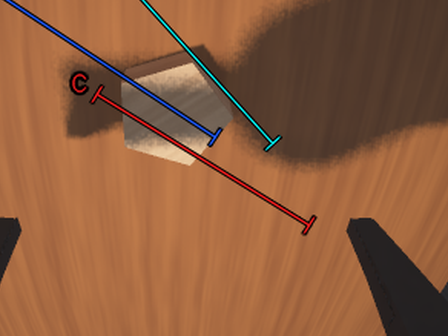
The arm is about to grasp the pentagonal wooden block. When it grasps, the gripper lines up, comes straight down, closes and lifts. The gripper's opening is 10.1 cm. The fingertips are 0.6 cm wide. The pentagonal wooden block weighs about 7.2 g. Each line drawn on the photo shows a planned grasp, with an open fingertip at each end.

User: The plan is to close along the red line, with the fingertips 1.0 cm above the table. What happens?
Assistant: A finger catches its edge, and pushes it aside.
